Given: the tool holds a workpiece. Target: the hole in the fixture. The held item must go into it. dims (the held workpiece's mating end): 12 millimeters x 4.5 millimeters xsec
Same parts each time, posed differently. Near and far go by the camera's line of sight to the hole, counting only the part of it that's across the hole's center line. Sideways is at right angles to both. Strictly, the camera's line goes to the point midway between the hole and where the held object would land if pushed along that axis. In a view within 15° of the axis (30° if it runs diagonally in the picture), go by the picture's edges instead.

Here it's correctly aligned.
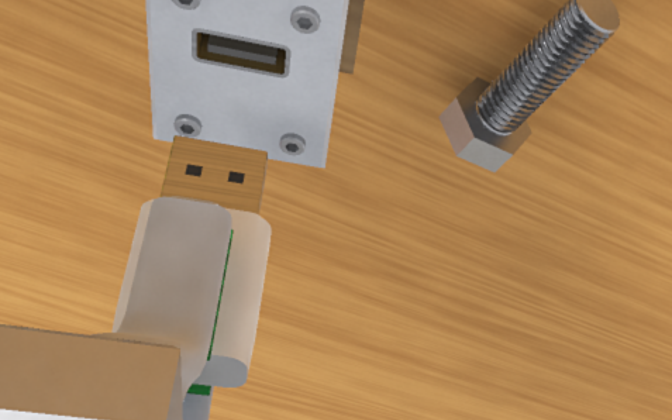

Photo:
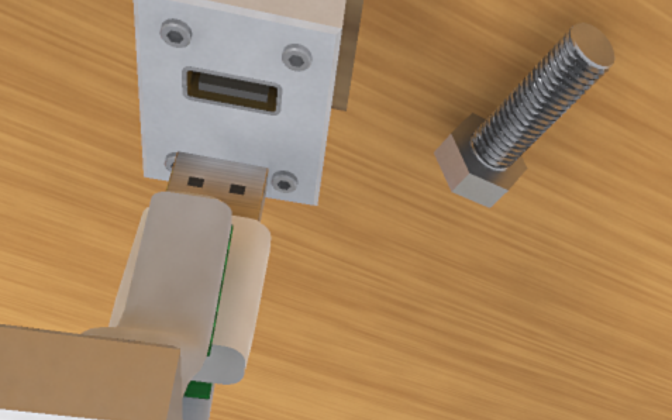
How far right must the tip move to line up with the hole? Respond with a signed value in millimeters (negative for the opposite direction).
-1.0
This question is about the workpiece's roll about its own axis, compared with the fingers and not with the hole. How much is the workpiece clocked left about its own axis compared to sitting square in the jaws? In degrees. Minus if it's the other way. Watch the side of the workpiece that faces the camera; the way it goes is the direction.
0
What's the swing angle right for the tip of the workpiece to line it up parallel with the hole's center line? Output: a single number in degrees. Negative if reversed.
-2
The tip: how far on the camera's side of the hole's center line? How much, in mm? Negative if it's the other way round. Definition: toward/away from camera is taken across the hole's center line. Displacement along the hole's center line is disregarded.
-1.4
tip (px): (223, 171)
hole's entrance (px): (232, 91)

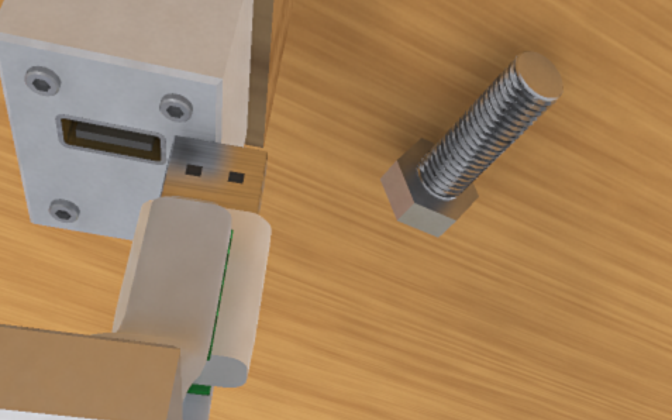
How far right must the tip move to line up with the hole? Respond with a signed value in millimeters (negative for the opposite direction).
-13.4
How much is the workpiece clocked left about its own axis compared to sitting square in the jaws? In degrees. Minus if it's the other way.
0
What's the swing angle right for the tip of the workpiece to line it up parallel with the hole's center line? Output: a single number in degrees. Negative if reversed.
2
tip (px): (221, 153)
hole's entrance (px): (112, 140)

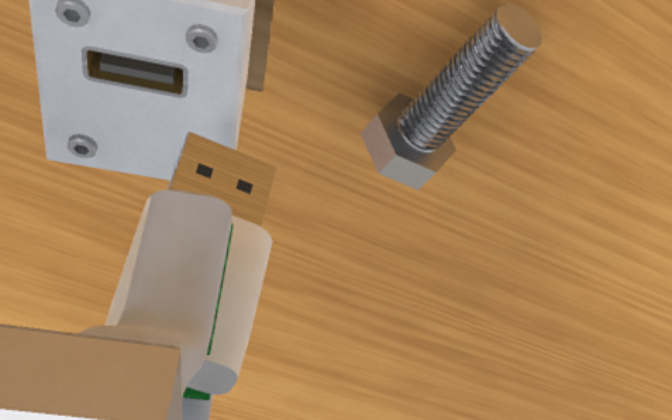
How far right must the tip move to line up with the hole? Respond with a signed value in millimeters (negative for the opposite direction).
-13.6
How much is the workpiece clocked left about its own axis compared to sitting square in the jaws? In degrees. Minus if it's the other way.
-15
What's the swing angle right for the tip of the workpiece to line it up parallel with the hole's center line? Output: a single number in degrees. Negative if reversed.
-5
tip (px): (228, 158)
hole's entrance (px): (135, 72)

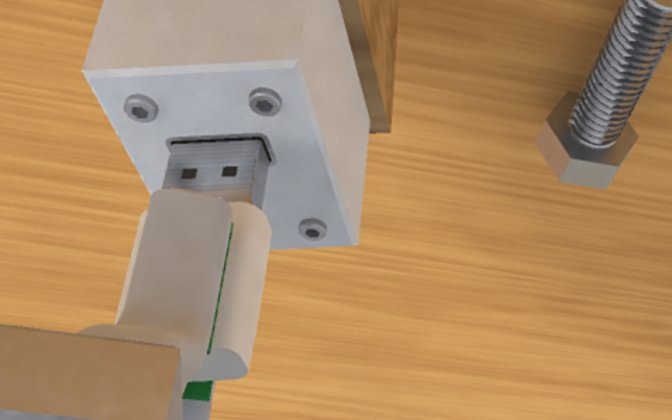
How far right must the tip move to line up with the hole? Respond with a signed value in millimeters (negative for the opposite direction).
0.0
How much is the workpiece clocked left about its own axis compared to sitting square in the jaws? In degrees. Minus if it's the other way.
19
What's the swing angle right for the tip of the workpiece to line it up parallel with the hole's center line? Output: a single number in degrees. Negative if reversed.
0
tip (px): (221, 152)
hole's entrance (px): (221, 151)

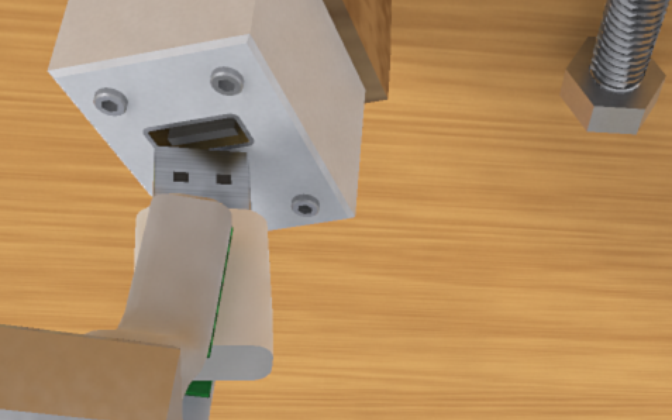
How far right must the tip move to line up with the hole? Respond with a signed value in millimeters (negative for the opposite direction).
-0.9
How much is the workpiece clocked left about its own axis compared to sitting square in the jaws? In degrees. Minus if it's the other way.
-1
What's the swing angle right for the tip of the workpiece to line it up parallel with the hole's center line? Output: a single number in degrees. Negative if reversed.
7
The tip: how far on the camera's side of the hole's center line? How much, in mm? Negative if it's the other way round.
-2.3
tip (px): (201, 160)
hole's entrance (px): (198, 136)

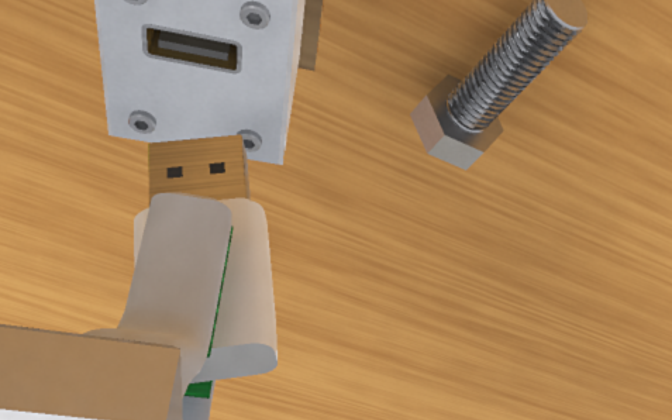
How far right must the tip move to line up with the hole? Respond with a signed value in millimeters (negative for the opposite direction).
-3.6
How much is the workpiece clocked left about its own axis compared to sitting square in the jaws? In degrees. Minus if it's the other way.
11
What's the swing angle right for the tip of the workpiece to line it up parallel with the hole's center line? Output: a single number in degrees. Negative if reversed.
11
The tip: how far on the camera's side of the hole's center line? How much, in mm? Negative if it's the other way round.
2.0
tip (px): (198, 149)
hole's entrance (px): (192, 49)

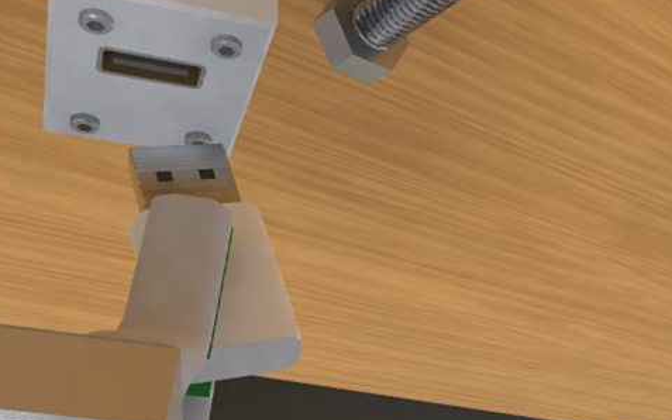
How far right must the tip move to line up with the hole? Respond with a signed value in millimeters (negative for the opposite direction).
-3.4
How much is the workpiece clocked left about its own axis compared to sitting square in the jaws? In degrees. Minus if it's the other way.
-4
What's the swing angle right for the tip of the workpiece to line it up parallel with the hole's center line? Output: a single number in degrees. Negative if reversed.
13
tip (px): (175, 156)
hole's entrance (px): (151, 68)
